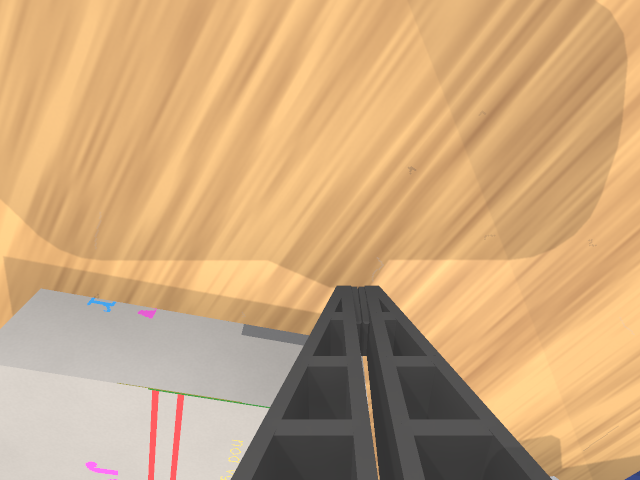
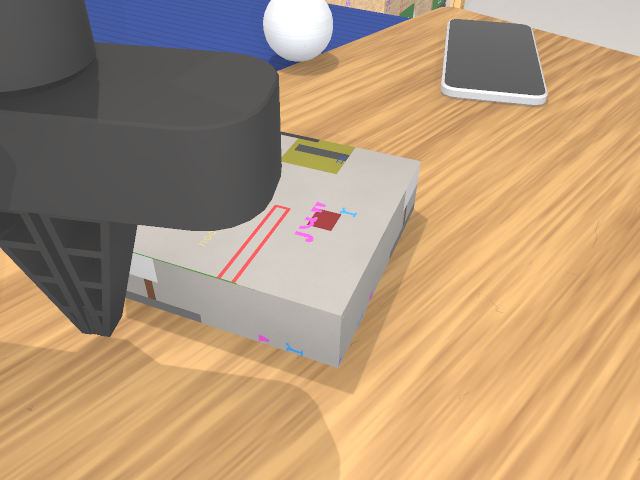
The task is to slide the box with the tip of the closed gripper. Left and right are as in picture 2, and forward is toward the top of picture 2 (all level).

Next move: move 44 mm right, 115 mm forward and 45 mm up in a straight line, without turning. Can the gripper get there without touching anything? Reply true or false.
false
